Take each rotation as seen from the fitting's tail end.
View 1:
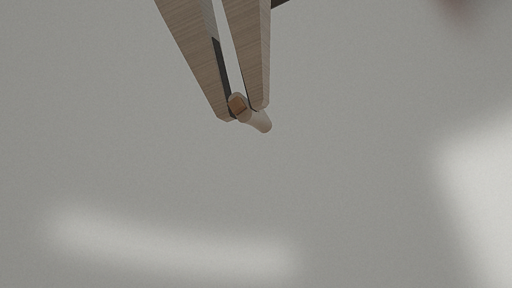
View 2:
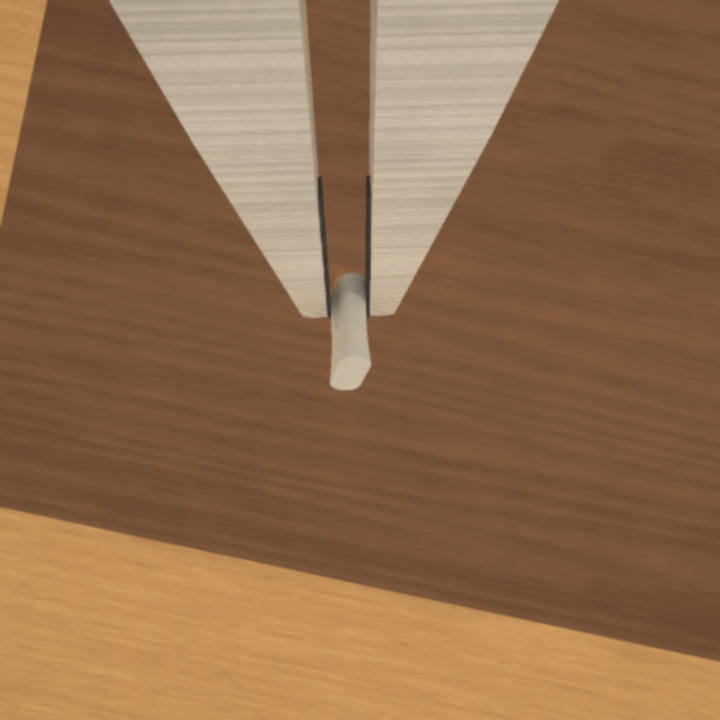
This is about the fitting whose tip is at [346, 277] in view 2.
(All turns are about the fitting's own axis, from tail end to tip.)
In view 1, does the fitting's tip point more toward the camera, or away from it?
toward

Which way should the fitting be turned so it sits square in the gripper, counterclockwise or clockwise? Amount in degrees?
counterclockwise, 16°

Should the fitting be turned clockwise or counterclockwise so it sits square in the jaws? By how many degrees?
counterclockwise, 16°
